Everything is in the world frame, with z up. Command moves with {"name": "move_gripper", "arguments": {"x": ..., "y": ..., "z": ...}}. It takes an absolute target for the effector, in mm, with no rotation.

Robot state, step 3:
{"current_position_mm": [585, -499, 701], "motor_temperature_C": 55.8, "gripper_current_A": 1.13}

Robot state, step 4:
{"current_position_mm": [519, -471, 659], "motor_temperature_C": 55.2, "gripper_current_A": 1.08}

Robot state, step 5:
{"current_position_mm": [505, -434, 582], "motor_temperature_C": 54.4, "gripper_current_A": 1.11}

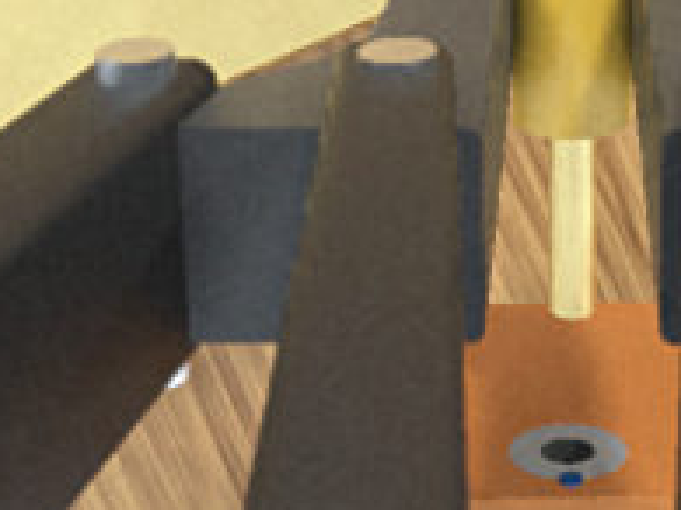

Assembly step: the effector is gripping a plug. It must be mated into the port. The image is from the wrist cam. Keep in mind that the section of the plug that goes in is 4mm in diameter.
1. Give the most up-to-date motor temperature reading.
54.4 C
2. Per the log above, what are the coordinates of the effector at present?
[505, -434, 582]
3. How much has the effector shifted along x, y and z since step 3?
[-80, 65, -119]
